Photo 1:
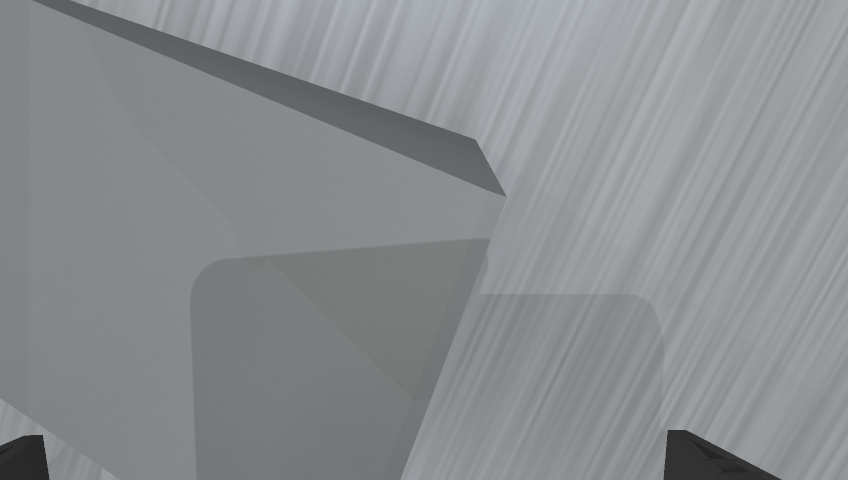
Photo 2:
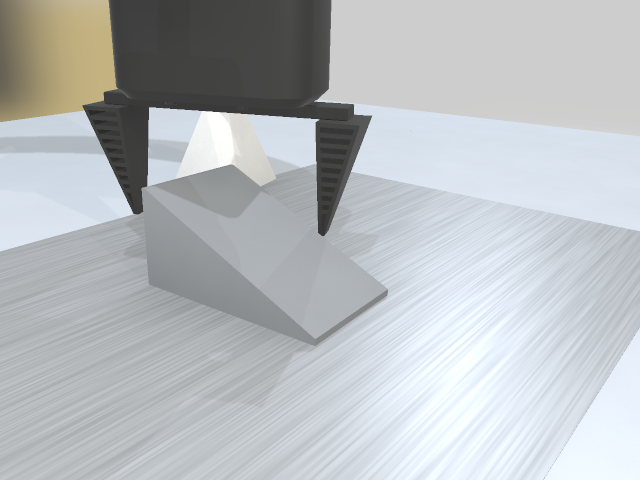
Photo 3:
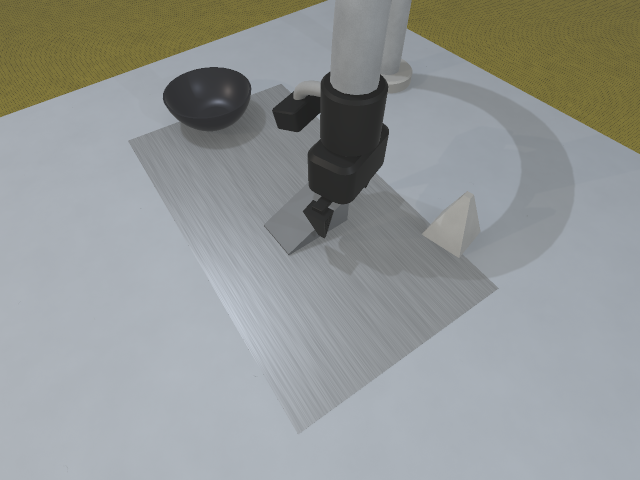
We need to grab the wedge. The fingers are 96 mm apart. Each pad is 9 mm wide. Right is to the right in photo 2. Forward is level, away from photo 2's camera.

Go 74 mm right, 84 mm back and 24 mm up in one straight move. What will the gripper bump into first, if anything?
The wedge
